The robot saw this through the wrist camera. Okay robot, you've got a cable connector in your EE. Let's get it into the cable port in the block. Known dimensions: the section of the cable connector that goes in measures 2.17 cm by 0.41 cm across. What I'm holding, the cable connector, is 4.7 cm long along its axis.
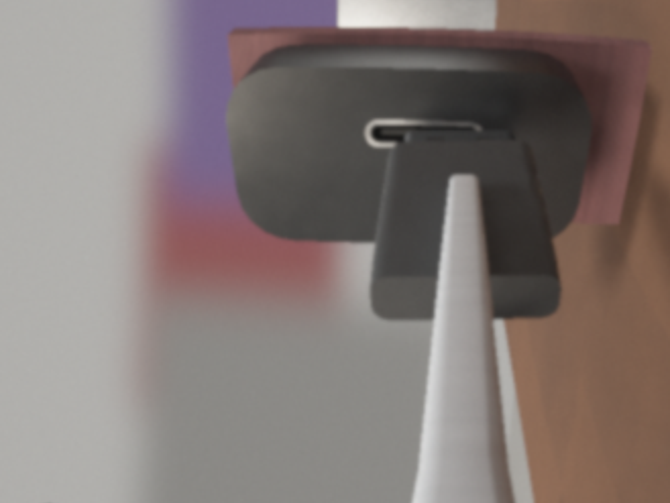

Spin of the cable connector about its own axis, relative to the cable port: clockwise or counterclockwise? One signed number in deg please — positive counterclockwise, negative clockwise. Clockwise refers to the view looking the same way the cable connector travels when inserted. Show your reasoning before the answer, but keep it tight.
Across its tip, its midline runs from (405, 139) to (514, 138)
Matched to the cable port, that would run from (405, 137) to (514, 140)
So it's rolled about 3° counterclockwise
Answer: +3
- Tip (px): (460, 139)
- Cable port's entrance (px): (423, 134)
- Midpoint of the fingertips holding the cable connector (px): (464, 207)
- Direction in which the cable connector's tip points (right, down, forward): [-0.02, -0.56, 0.83]
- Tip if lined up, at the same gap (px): (423, 142)
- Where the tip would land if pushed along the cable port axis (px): (459, 130)
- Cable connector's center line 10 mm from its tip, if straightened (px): (461, 163)
